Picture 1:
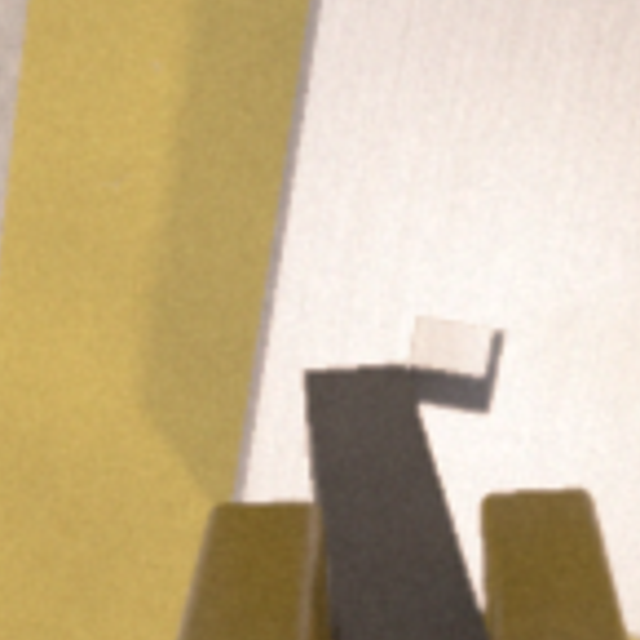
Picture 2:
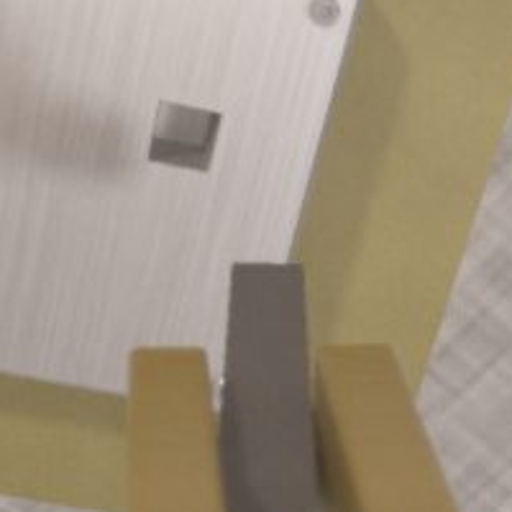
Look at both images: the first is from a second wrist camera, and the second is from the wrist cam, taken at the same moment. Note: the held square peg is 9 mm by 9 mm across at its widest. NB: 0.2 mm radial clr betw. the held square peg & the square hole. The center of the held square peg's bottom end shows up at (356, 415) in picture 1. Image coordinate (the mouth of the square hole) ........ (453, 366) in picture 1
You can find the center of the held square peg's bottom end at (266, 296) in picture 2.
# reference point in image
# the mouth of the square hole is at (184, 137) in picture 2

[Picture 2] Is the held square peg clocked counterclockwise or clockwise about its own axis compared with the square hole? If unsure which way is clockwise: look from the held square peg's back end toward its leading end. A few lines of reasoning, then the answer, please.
Across its leading end, its midline runs from (231, 295) to (302, 297)
Matched to the square hole, that would run from (232, 288) to (301, 304)
So it's rolled about 13° counterclockwise
=> Counterclockwise
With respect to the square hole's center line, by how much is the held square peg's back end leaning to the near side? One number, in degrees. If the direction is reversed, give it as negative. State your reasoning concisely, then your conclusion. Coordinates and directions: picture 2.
If it were straight, the held square peg would be seen about 23° from end-on
It's seen about 22° from end-on
Its back end leans 23 - 22 = 1° to the near side, so its leading end points to the far side
=> 1
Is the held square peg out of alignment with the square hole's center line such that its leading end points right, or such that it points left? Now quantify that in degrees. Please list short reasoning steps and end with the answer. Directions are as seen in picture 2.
Leading end at (266, 296)
50 mm back along its center line: (264, 490)
If it were straight, that would be at (313, 500)
The difference has a component of 46.0 px left
At about 10.59 px/mm, that's 46.0 / 10.59 = 4.3 mm
Its back end leans asin(4.3 / 50) = 5° that way, so its leading end points right
=> Right, 5°
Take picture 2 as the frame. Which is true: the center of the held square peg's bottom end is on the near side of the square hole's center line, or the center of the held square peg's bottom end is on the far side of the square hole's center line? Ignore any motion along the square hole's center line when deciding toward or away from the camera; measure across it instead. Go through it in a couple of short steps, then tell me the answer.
Picture 2: leading end at (266, 296), square hole at (184, 137)
Picture 1: leading end at (356, 415), square hole at (453, 366)
Let g be the gap along the axis, d the offset away from picture 2's camera, and s the offset to the right in picture 2
s ≈ 7.3 mm
In picture 2 it looks 21.2 mm out along the axis: 0.28 g + 0.96 d - 0.06 s = 21.2
In picture 1 it looks 3.6 mm out along the axis: 0.29 g - 0.95 d + 0.14 s = 3.6
Solving: g = 42.3 mm, d = 10.2 mm
=> Far side
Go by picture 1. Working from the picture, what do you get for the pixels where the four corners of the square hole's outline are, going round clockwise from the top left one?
(418, 317), (504, 332), (488, 414), (403, 400)
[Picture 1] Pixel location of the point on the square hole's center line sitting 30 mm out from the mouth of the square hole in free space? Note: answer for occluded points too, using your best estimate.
(460, 460)
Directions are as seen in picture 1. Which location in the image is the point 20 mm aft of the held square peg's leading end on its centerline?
(374, 500)
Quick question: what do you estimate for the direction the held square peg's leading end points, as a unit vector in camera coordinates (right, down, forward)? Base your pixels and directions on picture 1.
[-0.09, -0.32, 0.94]
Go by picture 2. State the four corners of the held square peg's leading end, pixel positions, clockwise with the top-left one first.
(231, 262), (303, 263), (301, 329), (230, 328)
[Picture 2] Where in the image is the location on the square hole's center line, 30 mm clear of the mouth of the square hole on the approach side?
(192, 201)
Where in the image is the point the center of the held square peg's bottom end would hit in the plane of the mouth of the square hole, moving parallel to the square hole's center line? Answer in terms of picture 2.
(242, 191)
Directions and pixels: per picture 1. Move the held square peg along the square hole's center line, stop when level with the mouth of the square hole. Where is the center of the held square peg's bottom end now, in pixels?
(365, 291)
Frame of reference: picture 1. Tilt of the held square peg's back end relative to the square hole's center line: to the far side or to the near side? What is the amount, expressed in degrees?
Far side, 1°
